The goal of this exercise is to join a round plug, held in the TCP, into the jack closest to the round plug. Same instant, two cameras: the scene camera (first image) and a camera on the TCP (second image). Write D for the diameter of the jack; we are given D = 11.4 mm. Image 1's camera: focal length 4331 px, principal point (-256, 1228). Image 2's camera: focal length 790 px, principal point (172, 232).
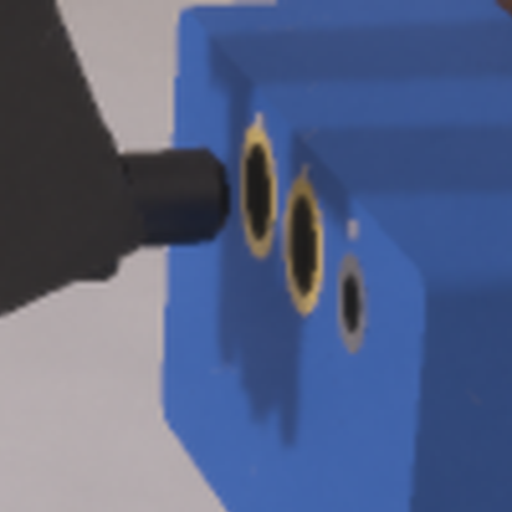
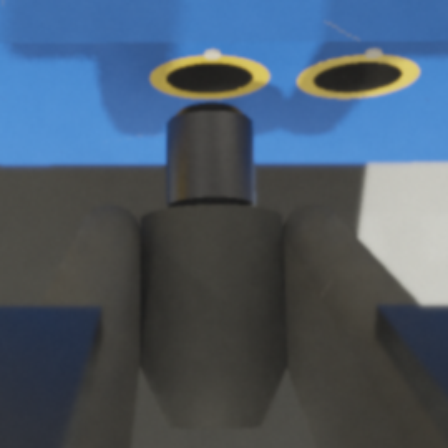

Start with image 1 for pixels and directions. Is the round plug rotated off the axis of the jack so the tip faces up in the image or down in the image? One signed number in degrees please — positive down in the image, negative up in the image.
0

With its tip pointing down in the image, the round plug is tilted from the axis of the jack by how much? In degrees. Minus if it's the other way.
0
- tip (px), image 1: (221, 194)
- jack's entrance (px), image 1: (258, 191)
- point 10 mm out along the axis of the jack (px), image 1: (176, 196)
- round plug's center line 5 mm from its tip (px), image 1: (180, 197)
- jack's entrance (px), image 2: (209, 78)
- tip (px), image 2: (209, 112)
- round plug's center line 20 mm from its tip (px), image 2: (211, 266)
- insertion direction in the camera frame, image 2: [0.00, -0.99, 0.17]
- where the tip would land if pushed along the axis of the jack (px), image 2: (209, 78)
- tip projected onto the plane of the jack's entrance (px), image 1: (258, 191)
